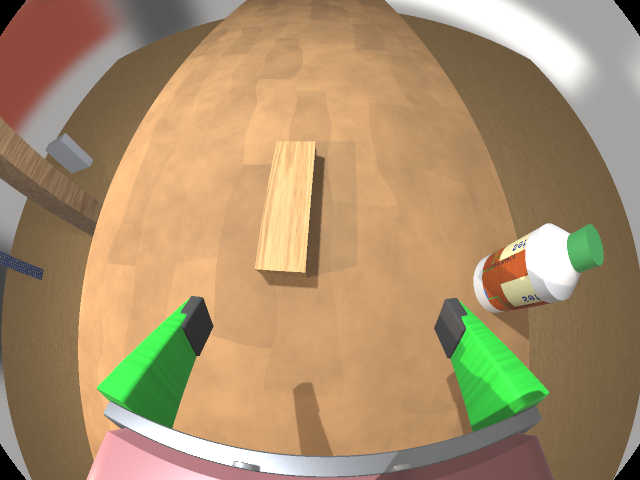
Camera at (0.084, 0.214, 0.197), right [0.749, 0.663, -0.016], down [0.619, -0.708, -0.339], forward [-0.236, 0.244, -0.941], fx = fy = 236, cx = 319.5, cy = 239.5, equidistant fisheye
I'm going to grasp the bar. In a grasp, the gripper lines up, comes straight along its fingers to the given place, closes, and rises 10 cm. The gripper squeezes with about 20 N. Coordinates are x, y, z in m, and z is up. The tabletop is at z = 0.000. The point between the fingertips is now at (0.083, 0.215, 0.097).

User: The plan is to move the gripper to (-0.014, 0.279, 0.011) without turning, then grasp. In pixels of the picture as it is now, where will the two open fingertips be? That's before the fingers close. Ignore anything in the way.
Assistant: (238, 194) and (346, 192)

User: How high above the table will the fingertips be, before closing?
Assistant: 0.011 m

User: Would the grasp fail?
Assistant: No

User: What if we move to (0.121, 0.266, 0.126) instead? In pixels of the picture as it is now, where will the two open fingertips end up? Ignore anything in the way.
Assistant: (358, 272) and (561, 262)

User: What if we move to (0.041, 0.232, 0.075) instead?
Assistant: (203, 243) and (379, 244)
